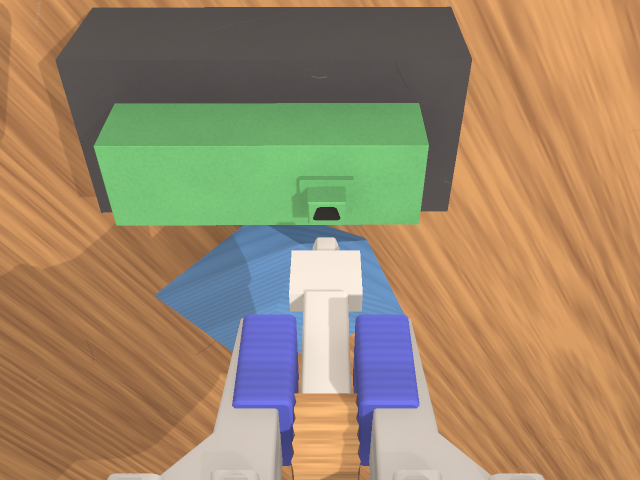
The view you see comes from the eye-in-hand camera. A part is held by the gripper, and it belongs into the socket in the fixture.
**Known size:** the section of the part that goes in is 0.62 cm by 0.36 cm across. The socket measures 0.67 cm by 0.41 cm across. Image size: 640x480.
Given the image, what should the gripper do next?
It's lined up and straight, so guide it straight in.

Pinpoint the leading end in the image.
(325,242)

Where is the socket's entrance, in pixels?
(326,213)

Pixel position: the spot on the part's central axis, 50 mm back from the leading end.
(325,441)

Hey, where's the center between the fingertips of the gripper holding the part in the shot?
(325,347)

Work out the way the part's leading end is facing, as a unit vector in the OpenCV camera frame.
[0.00, -0.66, 0.76]

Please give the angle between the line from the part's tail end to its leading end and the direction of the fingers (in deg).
0°

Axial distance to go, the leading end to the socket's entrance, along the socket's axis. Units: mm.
10.5 mm

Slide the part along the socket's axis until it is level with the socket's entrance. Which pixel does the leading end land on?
(325,213)
